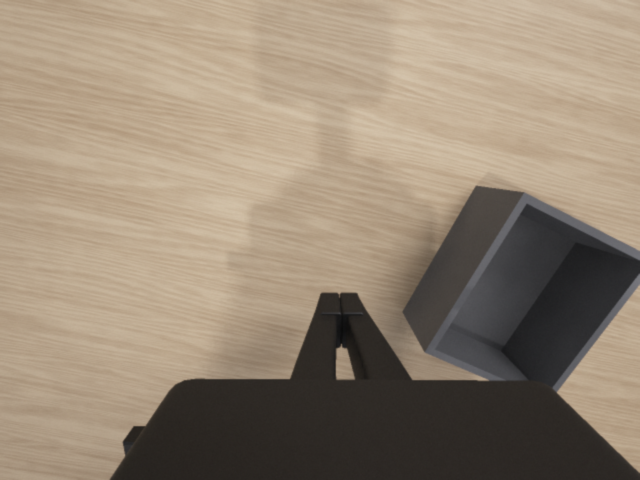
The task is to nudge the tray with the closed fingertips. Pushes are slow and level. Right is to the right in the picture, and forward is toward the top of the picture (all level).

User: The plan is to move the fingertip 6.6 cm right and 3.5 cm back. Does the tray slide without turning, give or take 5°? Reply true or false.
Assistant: false
